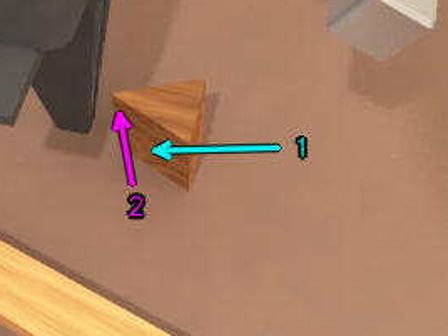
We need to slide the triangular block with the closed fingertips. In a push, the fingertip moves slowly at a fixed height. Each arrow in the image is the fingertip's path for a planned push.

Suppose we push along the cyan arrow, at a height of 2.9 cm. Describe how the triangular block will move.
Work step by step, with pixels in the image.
The push goes from (278, 147) to (155, 150).
In the image, it goes mostly left.
The center of mass is at (169, 131). Projected to the push's height, it's at (169, 118).
The push's line passes below the center of mass.
Pushing left, below the center of mass, turns it clockwise.
Answer: It slides, and turns clockwise by about 55° (seen from above).
